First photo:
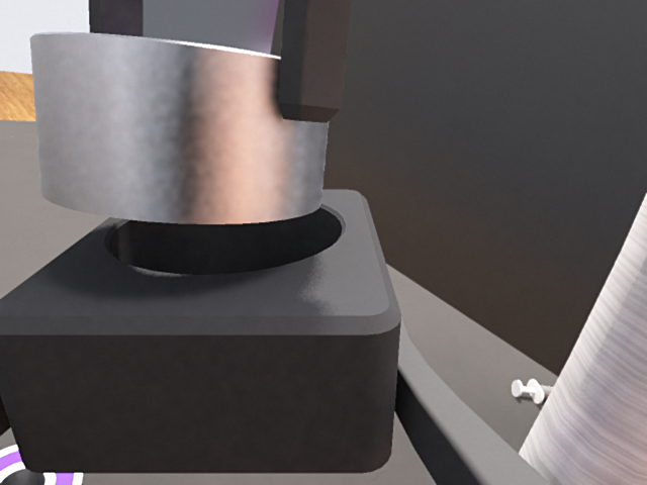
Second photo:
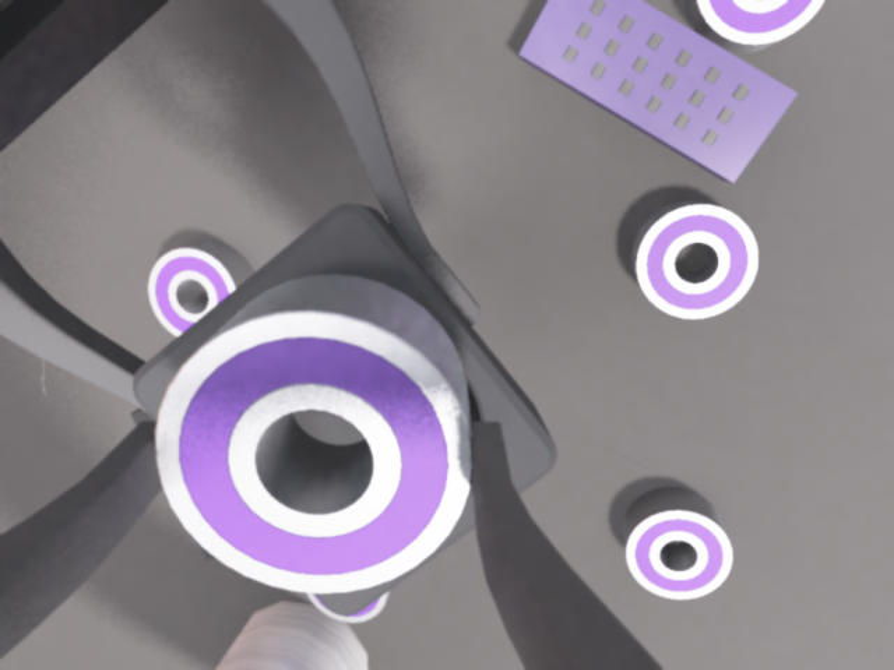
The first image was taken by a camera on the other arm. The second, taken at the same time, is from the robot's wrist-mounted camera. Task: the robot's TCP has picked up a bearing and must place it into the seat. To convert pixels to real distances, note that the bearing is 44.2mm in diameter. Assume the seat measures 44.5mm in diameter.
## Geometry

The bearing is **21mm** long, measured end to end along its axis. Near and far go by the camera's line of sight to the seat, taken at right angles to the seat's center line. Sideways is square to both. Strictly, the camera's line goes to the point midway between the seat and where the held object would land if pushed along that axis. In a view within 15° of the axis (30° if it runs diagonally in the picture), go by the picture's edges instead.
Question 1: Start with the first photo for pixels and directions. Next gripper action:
Swing the bearing's back end 7° left and 5° towards the camera, pivoting on its leading end. Move the bearing 6 mm right and 9 mm away from the camera. Then guide it straight in.
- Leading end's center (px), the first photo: [192, 192]
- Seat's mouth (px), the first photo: [230, 224]
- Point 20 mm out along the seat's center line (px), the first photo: [221, 121]
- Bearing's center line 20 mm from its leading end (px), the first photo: [194, 68]
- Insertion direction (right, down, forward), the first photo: [0.00, 0.93, 0.37]
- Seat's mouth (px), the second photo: [365, 439]
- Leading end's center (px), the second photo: [338, 400]
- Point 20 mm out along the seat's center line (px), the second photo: [350, 482]
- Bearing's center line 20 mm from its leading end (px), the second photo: [316, 459]
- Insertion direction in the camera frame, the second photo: [-0.01, -0.17, 0.98]
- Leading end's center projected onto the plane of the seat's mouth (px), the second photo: [346, 386]
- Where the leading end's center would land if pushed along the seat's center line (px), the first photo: [197, 243]
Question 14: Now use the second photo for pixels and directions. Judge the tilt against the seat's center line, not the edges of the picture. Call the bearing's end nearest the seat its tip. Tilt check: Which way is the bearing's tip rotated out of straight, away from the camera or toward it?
The tip is rotated 8° toward the camera.
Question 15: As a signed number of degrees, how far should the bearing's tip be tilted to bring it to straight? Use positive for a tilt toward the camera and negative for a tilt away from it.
-8°
